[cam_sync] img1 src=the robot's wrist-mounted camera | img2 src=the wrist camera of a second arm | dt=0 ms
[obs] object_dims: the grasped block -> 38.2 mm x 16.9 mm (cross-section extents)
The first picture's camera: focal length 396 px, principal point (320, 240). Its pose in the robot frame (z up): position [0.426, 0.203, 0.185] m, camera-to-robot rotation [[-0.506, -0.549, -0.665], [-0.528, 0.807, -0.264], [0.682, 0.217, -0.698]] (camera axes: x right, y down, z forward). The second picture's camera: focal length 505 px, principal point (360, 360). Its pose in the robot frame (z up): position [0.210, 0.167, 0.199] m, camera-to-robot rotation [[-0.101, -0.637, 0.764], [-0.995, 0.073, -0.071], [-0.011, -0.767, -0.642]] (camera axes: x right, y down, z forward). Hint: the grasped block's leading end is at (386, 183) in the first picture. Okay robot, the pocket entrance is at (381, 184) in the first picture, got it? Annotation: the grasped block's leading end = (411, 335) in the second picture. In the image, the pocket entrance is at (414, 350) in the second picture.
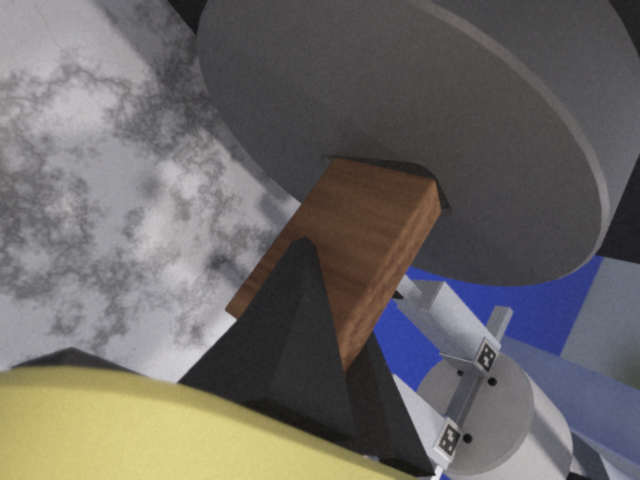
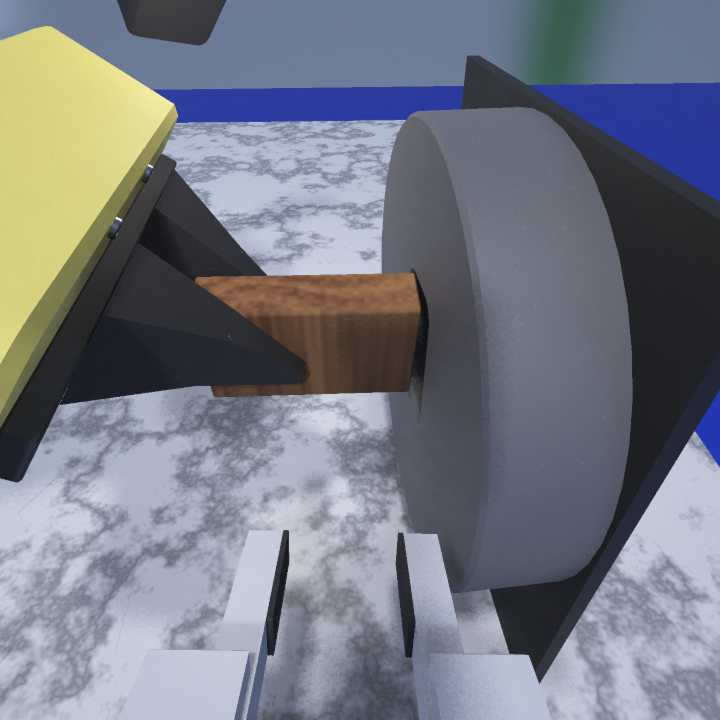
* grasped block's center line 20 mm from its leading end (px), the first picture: (356, 228)
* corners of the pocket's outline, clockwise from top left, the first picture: (320, 157), (426, 168), (450, 215), (350, 196)
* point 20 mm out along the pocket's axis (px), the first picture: (353, 230)
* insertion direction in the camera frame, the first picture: [0.52, -0.81, 0.26]
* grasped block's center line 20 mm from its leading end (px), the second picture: (348, 337)
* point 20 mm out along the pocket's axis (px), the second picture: (352, 355)
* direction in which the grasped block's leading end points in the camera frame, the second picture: [1.00, -0.03, 0.05]
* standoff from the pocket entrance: 1 mm
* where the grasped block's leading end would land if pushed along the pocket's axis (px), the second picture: (413, 335)
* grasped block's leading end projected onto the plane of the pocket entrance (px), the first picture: (387, 181)
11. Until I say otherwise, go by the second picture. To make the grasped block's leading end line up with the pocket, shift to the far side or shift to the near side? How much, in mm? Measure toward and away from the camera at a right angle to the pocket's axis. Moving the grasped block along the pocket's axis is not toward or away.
0 mm
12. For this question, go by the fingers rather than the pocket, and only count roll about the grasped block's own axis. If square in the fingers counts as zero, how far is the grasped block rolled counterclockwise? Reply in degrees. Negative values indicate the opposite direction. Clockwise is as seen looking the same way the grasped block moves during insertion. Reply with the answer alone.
-10
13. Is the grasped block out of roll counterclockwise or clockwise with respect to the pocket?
clockwise
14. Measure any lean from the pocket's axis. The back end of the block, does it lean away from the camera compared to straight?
Yes
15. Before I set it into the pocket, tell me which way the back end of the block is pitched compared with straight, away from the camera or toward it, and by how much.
Away from the camera by 2°
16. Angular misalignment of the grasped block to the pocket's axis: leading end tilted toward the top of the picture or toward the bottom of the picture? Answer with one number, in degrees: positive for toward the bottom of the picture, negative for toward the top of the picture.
3
